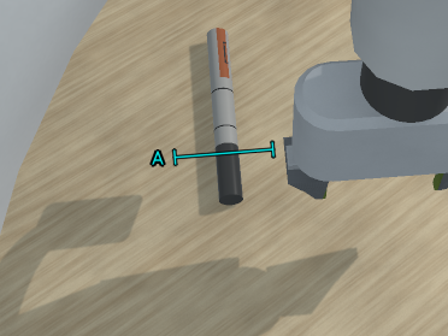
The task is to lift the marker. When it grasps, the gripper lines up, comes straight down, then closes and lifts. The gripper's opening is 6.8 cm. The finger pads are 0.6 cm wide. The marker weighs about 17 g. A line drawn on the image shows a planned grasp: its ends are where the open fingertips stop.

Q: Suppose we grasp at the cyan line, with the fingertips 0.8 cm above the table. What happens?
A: It's held firmly, and lifts cleanly.
